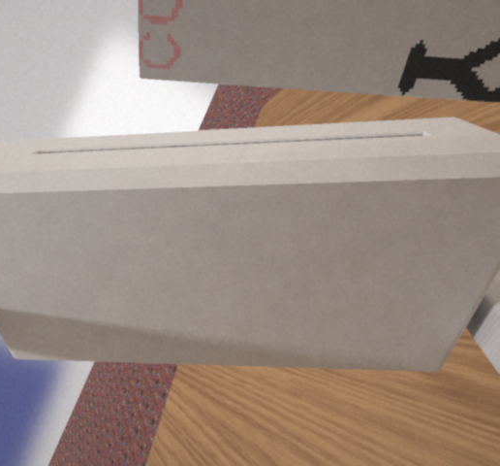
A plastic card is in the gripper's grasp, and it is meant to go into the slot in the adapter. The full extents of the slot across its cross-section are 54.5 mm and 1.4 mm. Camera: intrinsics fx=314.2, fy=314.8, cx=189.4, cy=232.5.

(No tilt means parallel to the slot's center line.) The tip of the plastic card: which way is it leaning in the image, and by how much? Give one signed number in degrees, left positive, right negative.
6°
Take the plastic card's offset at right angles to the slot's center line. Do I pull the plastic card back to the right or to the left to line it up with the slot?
left
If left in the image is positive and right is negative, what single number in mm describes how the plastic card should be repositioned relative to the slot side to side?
+18 mm
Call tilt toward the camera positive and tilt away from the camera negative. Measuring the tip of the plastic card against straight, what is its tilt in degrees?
+6°
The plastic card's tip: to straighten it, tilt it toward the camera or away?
Away, by 6°.
